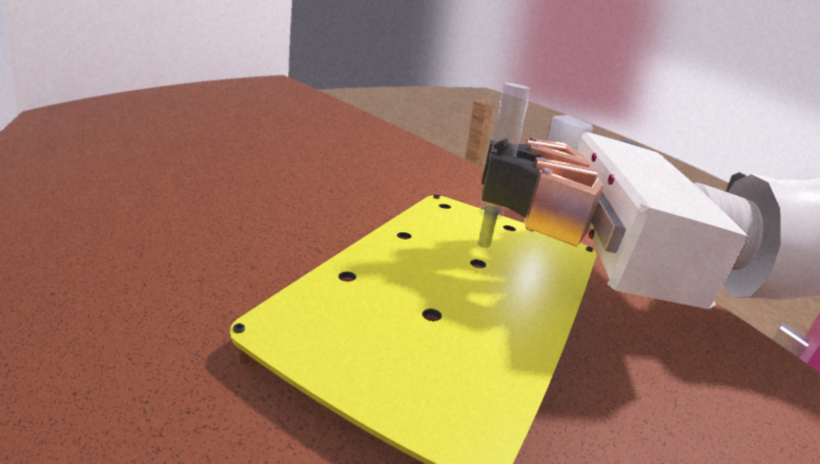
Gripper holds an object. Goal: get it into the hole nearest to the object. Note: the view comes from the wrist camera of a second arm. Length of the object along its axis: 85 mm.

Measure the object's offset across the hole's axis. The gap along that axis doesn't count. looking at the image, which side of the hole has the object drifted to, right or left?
right
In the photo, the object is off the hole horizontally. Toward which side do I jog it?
The left side
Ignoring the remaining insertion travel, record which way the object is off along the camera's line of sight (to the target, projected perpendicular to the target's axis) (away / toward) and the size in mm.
Away, 3.4 mm
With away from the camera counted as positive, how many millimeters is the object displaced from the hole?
3.4 mm
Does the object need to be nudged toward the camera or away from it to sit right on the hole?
Toward it
